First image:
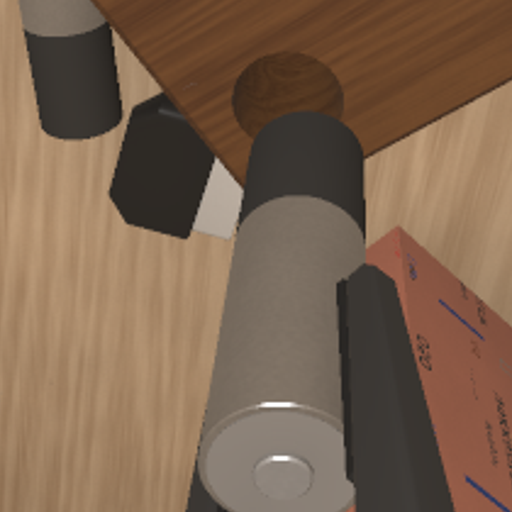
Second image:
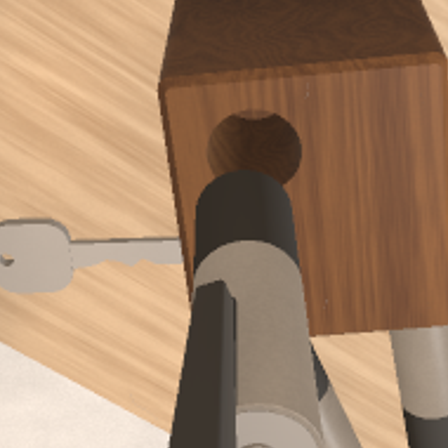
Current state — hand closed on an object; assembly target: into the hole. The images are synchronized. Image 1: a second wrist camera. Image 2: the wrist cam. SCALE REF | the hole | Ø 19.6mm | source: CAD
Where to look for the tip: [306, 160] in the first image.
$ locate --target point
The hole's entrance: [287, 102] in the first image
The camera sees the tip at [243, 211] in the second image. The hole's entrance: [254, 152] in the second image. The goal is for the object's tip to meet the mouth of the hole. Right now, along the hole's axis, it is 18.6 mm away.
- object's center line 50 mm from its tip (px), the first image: [290, 374]
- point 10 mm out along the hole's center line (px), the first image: [286, 131]
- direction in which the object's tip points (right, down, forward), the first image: [0.05, -0.48, 0.88]
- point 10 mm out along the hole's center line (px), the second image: [254, 176]
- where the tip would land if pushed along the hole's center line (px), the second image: [244, 165]
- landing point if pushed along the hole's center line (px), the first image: [308, 105]
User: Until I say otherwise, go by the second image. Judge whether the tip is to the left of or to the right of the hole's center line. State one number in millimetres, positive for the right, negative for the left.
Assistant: -2
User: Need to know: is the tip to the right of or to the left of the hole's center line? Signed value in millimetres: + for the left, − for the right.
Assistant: +2
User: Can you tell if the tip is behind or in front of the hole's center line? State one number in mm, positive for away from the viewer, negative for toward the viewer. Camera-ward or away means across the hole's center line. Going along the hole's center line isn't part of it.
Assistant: +3
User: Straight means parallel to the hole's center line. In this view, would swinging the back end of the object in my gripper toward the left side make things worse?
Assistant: No
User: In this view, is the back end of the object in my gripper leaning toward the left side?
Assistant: No
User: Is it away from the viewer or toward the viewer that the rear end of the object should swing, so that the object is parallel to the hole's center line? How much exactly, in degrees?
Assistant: away, 1 degree
